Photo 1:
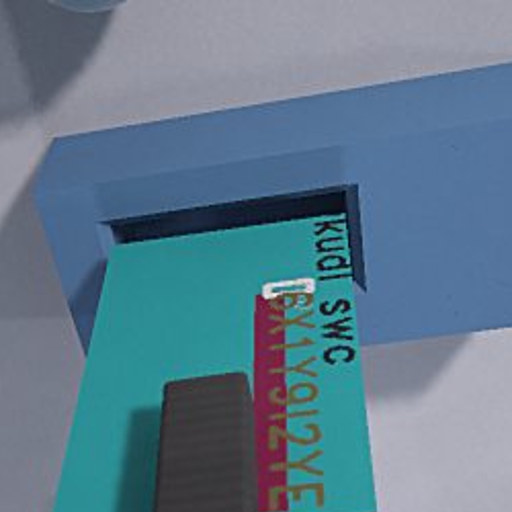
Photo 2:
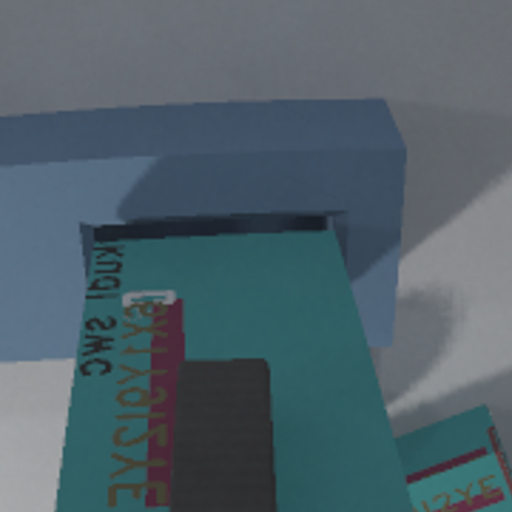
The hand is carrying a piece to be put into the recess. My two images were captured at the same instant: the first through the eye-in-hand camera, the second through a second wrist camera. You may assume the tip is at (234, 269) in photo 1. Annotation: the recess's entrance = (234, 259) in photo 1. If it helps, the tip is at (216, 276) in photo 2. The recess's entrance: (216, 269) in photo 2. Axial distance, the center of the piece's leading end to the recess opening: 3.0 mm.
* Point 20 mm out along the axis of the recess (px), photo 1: (232, 321)
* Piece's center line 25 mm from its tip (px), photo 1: (229, 356)
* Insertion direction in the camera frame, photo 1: [0.02, -0.68, 0.73]
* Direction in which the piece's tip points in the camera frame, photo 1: [0.03, -0.71, 0.70]
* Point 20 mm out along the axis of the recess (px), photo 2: (217, 334)
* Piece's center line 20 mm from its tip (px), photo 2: (220, 338)
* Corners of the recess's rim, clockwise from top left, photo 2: (91, 231), (336, 221), (333, 307), (102, 317)
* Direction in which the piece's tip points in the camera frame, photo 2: [-0.04, -0.65, 0.76]
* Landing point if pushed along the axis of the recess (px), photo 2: (215, 267)
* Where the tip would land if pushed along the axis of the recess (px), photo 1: (234, 260)
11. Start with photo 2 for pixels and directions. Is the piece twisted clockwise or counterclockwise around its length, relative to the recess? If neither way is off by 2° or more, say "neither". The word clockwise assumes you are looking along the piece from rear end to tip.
neither
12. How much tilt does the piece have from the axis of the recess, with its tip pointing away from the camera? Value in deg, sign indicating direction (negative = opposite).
+2
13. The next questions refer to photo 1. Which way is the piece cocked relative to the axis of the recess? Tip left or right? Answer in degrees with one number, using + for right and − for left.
+1
